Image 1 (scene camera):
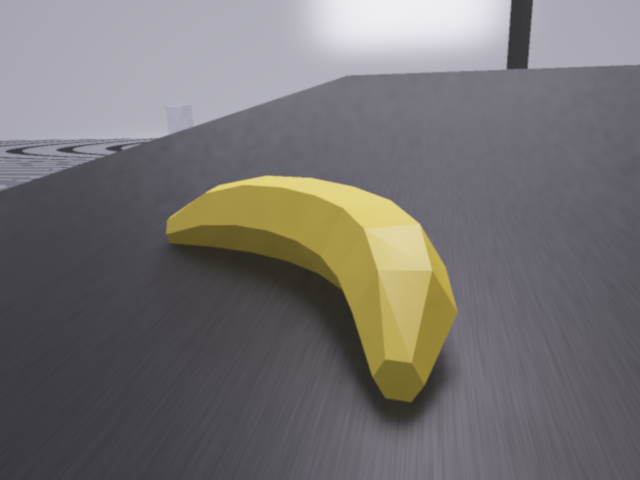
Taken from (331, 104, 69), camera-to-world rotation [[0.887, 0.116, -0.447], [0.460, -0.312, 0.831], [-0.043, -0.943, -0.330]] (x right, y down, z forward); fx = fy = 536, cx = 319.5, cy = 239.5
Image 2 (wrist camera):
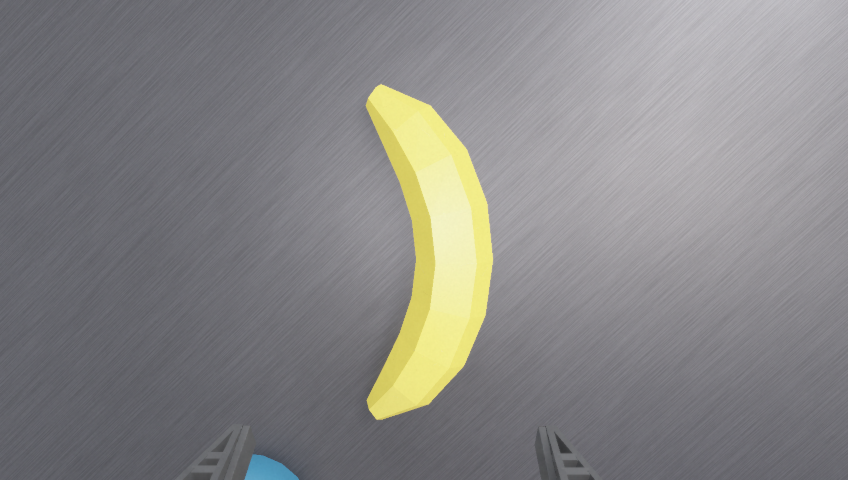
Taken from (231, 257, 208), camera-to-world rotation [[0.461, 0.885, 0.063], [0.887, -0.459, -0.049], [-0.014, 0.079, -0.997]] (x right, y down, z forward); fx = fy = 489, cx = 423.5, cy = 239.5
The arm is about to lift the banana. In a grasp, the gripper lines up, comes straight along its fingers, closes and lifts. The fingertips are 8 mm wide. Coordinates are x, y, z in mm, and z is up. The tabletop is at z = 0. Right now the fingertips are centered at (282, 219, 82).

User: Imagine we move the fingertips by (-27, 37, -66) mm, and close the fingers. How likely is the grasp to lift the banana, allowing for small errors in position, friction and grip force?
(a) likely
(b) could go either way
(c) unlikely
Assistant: b

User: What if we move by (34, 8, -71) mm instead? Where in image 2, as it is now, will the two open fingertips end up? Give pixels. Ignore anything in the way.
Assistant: (371, 414) and (554, 414)

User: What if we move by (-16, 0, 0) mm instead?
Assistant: (224, 380) and (508, 381)

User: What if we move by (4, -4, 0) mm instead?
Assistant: (247, 453) and (528, 455)

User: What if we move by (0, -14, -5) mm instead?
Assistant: (215, 447) and (485, 449)

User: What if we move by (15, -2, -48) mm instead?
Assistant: (315, 407) and (521, 408)

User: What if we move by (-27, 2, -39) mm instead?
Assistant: (260, 310) and (481, 310)
